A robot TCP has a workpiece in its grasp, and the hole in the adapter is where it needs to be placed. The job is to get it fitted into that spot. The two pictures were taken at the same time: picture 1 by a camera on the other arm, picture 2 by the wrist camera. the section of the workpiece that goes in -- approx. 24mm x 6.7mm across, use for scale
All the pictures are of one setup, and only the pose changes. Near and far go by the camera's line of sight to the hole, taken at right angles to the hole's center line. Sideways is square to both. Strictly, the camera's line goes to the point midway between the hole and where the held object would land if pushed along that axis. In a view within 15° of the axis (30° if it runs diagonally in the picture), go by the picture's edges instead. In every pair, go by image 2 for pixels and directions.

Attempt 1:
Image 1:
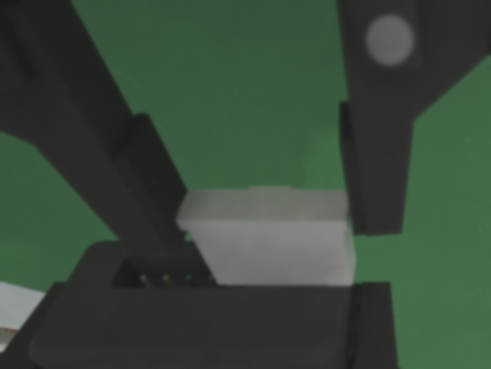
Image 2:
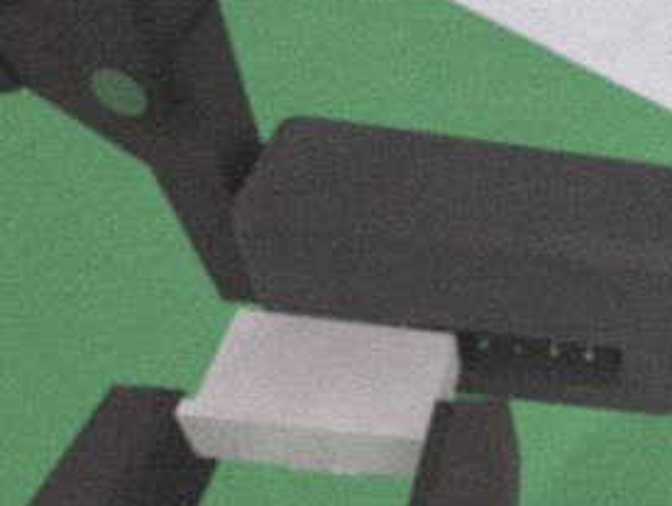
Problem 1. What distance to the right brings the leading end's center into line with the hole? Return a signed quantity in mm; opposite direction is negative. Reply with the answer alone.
18
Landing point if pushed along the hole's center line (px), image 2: (353, 339)
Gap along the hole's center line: 0 mm

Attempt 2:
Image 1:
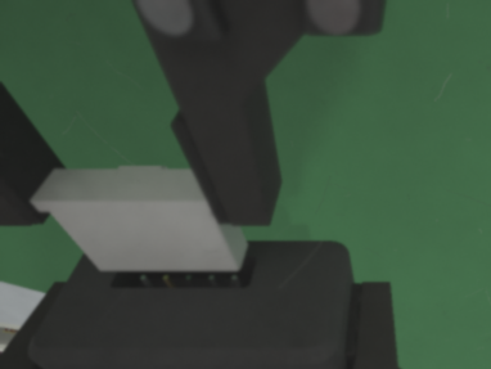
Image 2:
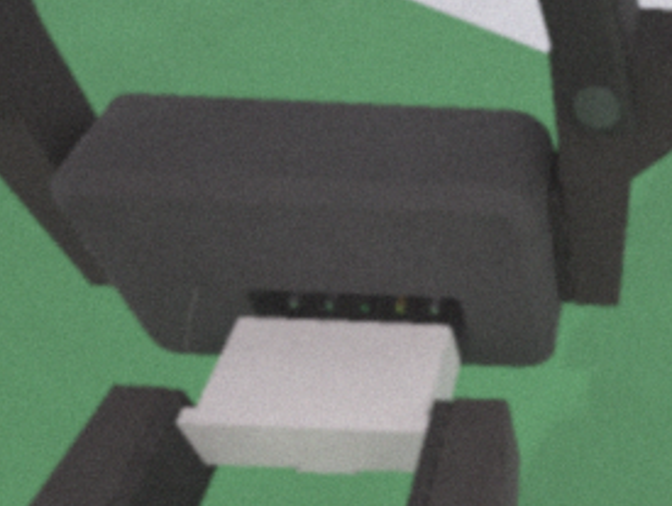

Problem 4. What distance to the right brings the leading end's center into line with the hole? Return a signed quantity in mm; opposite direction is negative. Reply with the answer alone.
0

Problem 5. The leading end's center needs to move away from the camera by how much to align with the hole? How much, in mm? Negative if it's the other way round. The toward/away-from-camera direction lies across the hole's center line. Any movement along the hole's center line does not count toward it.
0
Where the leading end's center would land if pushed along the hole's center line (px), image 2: (361, 316)
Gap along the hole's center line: 4 mm

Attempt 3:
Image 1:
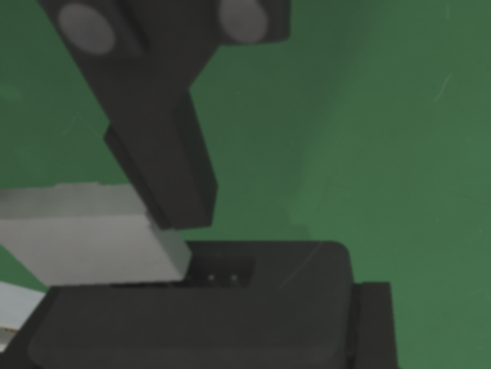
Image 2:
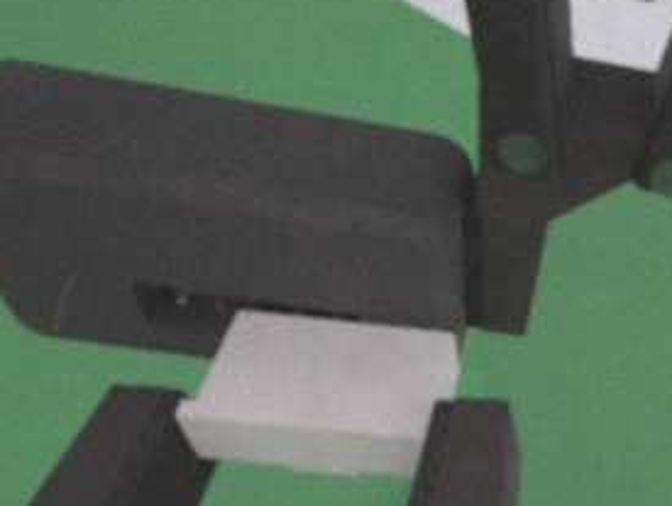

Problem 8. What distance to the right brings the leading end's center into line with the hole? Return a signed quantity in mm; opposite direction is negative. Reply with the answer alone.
-10
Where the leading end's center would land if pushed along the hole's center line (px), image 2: (354, 335)
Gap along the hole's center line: 1 mm

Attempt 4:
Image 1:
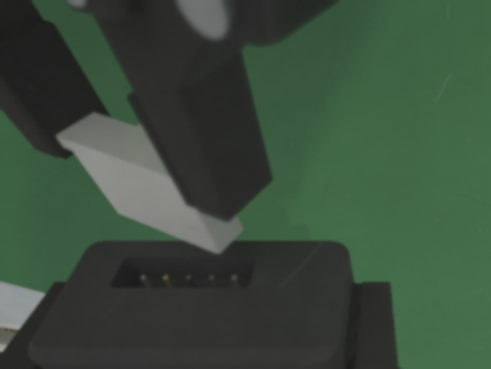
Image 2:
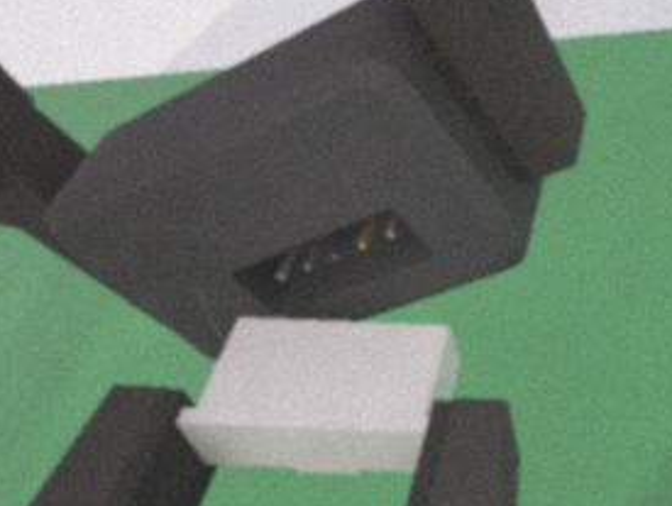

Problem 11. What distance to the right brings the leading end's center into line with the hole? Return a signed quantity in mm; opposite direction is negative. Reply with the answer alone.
-5

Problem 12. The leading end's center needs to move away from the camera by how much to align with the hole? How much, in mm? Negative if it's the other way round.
-3
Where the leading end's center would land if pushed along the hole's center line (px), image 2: (367, 300)
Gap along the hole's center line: 7 mm
